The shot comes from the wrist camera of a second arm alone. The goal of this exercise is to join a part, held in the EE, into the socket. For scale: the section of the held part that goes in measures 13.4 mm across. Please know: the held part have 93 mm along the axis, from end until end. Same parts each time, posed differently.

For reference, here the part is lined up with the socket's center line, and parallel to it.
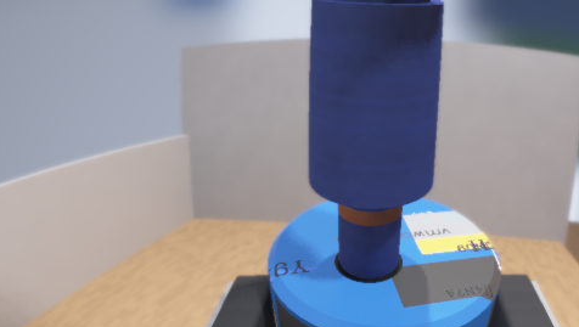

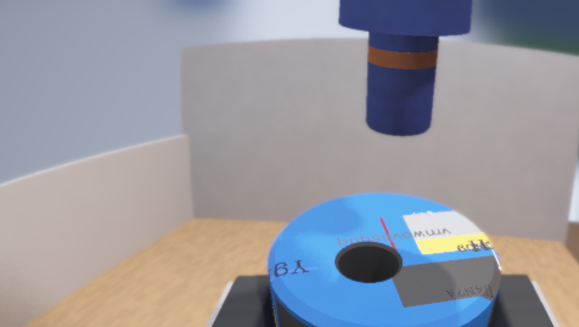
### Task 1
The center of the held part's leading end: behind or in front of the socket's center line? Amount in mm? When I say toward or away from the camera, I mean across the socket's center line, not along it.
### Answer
8.3 mm behind
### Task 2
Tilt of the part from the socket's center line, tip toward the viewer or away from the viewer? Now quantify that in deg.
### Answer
0°
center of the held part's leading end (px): x=398, y=124
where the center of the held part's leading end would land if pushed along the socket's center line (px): x=391, y=240

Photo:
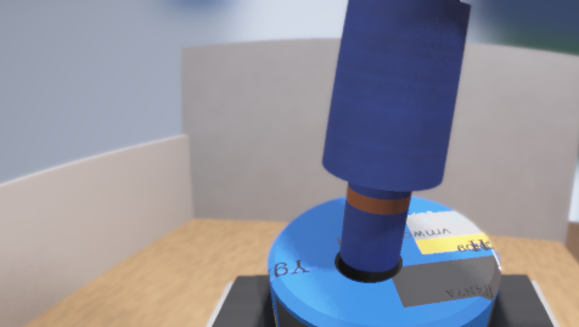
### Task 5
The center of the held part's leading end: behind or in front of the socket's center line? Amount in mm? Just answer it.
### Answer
0.1 mm in front
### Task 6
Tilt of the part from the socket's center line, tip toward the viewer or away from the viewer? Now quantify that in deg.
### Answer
7° toward
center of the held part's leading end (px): x=369, y=256
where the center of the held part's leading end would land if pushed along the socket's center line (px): x=369, y=261

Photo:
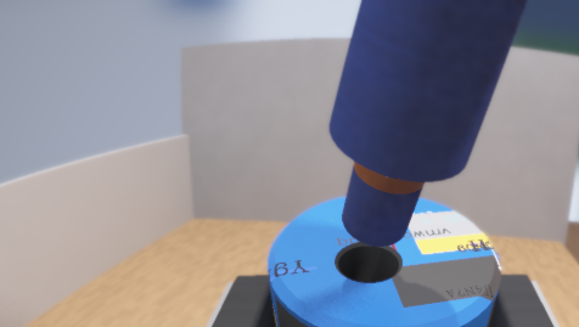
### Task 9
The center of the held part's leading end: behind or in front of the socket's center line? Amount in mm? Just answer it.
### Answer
4.0 mm in front
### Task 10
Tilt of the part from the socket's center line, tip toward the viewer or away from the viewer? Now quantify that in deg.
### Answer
10° away
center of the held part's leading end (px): x=373, y=223
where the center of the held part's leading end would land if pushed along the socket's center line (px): x=372, y=272
